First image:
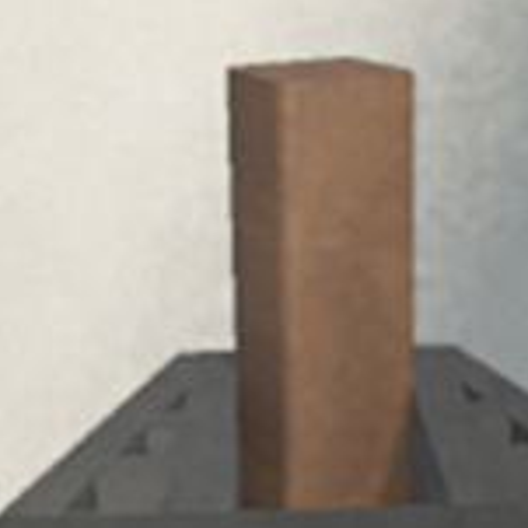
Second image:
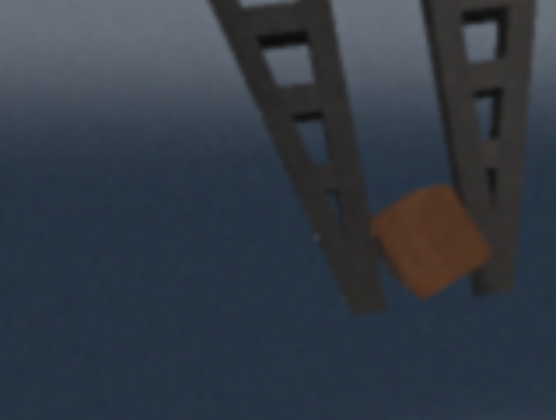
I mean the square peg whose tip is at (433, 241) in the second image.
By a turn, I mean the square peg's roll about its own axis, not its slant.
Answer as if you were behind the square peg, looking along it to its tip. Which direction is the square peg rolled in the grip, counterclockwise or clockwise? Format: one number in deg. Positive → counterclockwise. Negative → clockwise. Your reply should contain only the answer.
-23.2
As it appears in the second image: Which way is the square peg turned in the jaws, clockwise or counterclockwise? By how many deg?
Counterclockwise, 23.2°
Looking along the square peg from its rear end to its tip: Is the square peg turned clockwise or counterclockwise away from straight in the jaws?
Clockwise
